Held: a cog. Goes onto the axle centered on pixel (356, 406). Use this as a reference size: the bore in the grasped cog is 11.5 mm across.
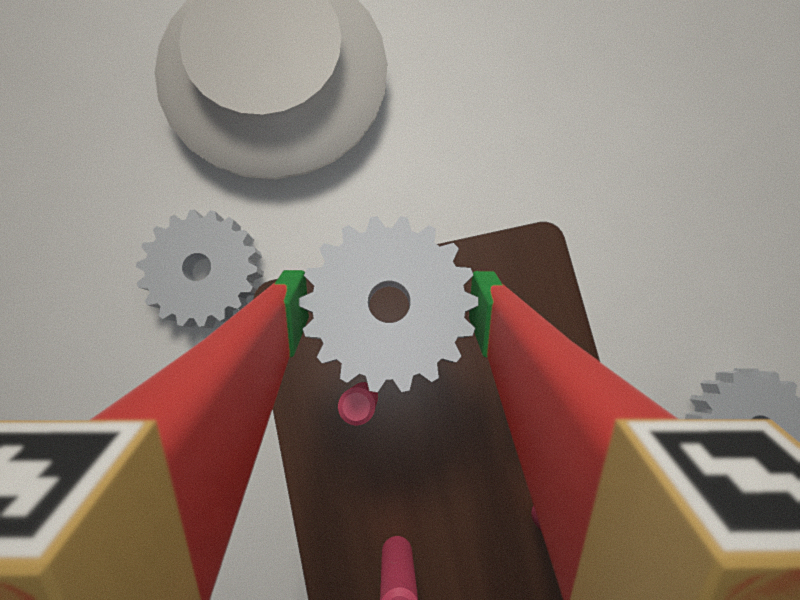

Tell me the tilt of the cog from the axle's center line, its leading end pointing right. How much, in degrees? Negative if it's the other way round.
0
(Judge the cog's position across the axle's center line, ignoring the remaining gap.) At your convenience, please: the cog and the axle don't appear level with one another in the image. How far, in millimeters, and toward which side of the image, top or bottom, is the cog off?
Toward the top, 28.4 mm
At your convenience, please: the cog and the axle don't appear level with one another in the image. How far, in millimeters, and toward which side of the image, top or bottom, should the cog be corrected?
Toward the bottom, 28.4 mm
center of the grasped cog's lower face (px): (389, 306)
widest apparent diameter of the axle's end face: 28 px
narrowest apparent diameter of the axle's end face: 27 px
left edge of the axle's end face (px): (342, 406)
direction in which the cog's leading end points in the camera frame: [-0.02, 0.14, 0.99]
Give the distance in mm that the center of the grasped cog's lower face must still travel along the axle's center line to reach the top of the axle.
Unclear from nearly end-on: roughly 0 to 10 mm. A side view would settle it.
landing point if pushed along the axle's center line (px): (389, 306)
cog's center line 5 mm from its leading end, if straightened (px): (389, 304)
